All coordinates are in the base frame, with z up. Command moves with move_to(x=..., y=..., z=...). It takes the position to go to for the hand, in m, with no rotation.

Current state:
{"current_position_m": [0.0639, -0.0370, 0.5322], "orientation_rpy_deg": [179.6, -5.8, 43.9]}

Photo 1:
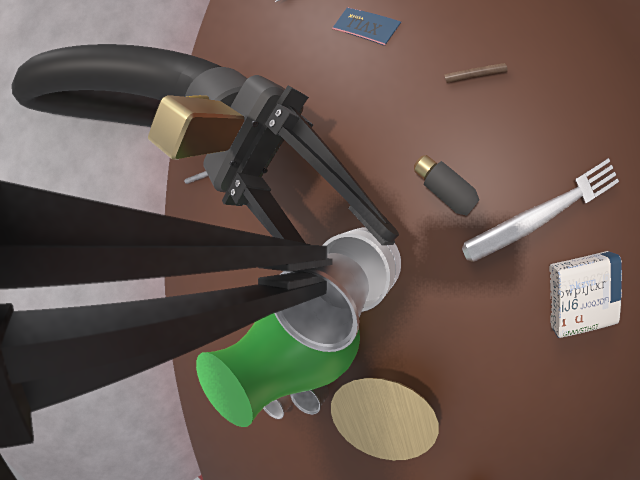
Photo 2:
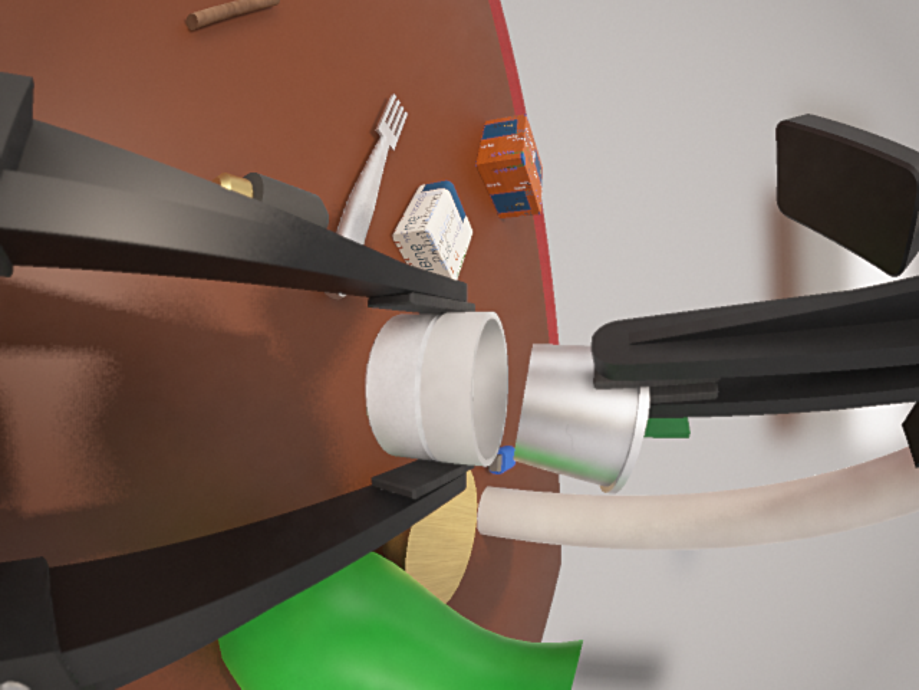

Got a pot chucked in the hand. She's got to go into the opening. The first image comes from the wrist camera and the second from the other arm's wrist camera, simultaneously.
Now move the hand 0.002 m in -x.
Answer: move_to(x=0.0619, y=-0.0370, z=0.5322)
